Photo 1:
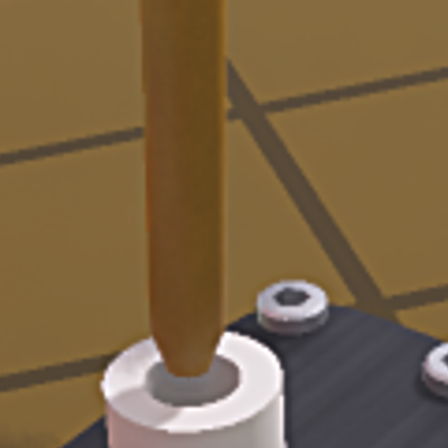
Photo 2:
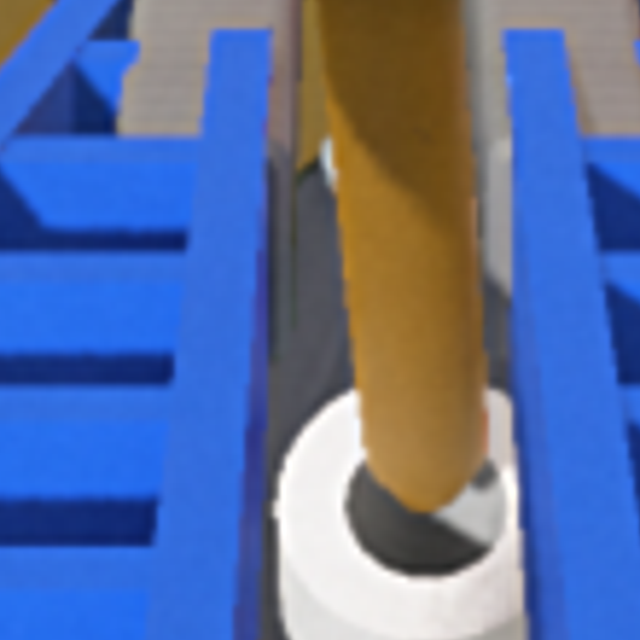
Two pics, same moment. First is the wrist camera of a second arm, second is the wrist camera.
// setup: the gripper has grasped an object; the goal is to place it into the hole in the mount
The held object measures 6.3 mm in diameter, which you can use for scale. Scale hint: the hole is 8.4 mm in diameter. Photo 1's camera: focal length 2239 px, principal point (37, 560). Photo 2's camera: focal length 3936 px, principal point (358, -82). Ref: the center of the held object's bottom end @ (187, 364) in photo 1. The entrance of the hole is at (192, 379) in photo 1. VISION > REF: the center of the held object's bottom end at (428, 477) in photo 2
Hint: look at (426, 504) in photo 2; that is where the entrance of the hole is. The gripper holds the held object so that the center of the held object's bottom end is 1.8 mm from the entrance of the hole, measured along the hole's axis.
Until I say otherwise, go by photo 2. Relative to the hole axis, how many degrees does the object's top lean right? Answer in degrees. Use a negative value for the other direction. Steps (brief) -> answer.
Tip at (428, 477)
30 mm back along its center line: (403, 155)
If it were straight, that would be at (437, 155)
The difference has a component of 34.4 px left
At about 22.49 px/mm, that's 34.4 / 22.49 = 1.5 mm
Its top leans asin(1.5 / 30) = 3° that way, so its tip points right
Answer: -3
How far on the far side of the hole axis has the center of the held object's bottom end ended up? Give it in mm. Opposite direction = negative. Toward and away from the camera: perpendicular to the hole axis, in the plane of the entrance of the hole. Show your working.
Photo 2: tip at (428, 477), hole at (426, 504)
Photo 1: tip at (187, 364), hole at (192, 379)
Let g be the gap along the axis, d the offset away from photo 2's camera, and s the offset to the right in photo 2
s ≈ 0.0 mm
In photo 2 it looks 1.4 mm out along the axis: 0.47 g + 0.88 d = 1.4
In photo 1 it looks 1.2 mm out along the axis: 0.83 g - 0.52 d + 0.22 s = 1.2
Solving: g = 1.8 mm, d = 0.6 mm
Answer: 0.6
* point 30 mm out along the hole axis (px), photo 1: (169, 54)
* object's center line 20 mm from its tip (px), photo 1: (184, 154)
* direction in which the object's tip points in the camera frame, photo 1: [0.05, 0.77, 0.64]
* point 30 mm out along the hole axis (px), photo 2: (435, 189)
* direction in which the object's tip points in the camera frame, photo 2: [0.05, 0.59, 0.81]
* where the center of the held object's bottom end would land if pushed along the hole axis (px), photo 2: (427, 494)
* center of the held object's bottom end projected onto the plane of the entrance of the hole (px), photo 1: (189, 382)
